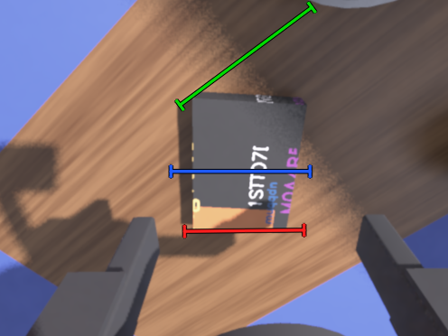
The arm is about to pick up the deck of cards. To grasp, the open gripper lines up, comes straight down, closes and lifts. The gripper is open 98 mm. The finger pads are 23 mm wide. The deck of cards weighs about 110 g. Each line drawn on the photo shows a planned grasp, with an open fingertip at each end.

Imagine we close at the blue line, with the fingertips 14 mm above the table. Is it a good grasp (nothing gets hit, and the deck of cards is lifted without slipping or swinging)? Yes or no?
Yes
